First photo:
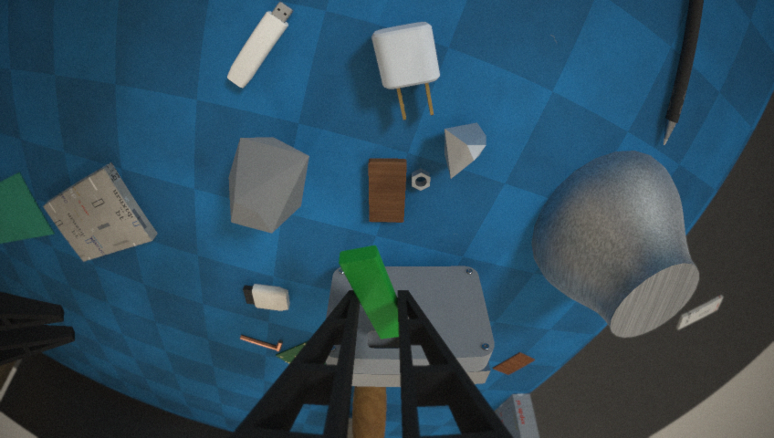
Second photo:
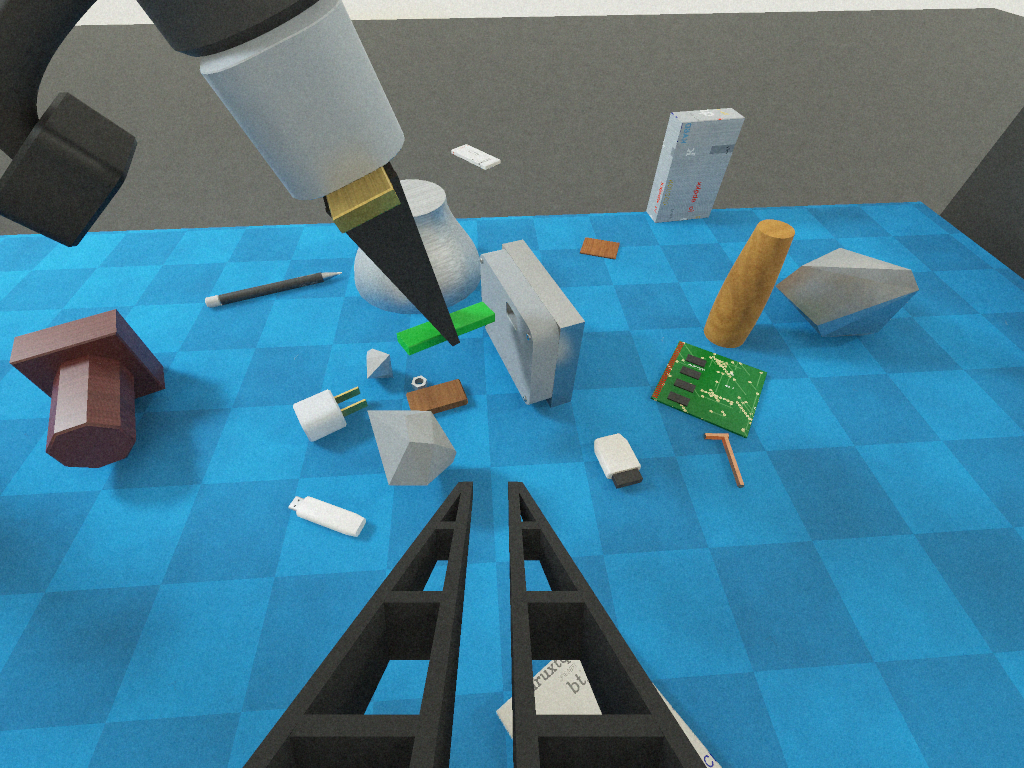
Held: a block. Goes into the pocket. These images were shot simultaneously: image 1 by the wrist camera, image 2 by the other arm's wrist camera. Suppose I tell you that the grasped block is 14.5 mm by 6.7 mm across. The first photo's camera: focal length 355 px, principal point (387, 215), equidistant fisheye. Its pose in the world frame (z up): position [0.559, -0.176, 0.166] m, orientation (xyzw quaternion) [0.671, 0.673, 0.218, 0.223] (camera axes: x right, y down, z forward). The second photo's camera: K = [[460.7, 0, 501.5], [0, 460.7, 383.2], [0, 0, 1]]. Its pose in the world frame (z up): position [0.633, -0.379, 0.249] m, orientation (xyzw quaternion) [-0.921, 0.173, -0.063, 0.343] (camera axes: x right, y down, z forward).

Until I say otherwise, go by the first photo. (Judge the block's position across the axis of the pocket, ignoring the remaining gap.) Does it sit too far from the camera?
No.

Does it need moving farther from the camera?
Yes.
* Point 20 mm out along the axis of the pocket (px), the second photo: (481, 324)
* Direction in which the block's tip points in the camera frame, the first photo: [0.25, 0.73, 0.64]
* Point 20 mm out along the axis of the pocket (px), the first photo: (384, 316)
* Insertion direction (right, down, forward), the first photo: [0.00, 0.81, 0.59]
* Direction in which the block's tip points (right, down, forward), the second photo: [0.81, -0.39, 0.44]
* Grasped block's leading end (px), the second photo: (488, 311)
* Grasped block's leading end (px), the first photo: (394, 331)

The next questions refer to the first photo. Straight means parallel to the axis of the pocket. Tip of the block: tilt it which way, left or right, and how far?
14° to the left

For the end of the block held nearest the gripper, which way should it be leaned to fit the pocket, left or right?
right
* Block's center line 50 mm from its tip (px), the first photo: (363, 267)

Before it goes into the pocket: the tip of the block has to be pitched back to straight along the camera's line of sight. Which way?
Toward the lens
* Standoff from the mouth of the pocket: 0.013 m

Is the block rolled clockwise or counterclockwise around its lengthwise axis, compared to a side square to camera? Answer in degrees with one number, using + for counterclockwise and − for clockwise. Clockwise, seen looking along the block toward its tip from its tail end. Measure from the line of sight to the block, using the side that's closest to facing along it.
-21

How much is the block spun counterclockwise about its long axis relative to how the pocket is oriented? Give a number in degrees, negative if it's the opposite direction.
0
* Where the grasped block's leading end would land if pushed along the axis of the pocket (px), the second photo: (508, 306)
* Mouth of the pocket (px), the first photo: (384, 339)
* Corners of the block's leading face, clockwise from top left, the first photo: (379, 327), (408, 323), (409, 335), (379, 339)
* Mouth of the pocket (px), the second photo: (511, 316)

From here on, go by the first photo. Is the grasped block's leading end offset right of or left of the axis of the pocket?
Right
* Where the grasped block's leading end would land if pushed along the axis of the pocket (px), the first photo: (393, 346)
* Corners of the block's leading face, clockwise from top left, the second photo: (481, 300), (495, 313), (494, 322), (481, 309)

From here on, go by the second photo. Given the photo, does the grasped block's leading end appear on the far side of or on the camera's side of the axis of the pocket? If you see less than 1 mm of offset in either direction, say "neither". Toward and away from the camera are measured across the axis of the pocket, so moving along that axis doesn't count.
neither
